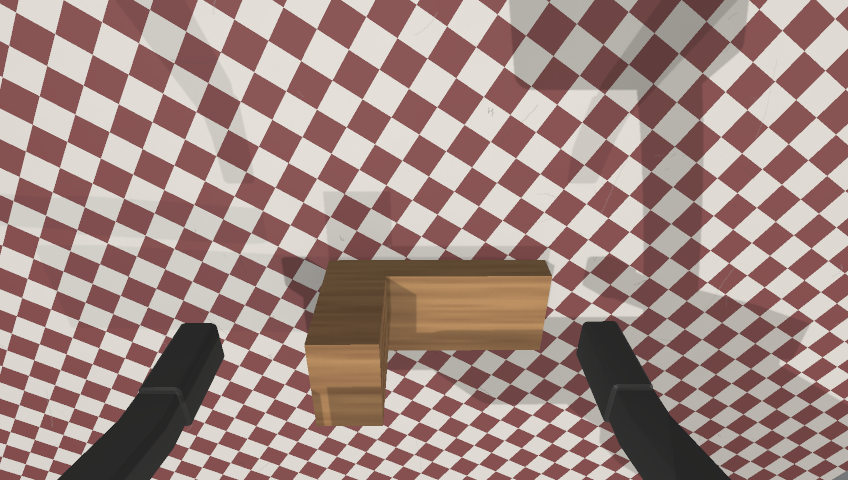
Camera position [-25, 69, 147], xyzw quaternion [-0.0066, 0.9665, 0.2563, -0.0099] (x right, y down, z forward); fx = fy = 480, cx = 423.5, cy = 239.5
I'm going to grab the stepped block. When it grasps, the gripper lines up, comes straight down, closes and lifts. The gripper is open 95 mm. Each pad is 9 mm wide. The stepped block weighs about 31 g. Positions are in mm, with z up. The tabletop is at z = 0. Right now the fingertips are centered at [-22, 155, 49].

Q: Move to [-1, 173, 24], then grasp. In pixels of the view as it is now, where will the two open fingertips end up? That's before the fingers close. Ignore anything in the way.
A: [193, 329] and [482, 328]

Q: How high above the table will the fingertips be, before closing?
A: 24 mm

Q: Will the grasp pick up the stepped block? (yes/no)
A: yes

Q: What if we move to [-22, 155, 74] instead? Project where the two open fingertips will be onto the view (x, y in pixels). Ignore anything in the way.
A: [181, 417] and [611, 414]

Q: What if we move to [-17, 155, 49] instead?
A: [202, 340] and [560, 338]

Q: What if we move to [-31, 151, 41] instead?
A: [263, 307] and [605, 306]

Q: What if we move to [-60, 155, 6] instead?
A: [377, 256] and [652, 255]
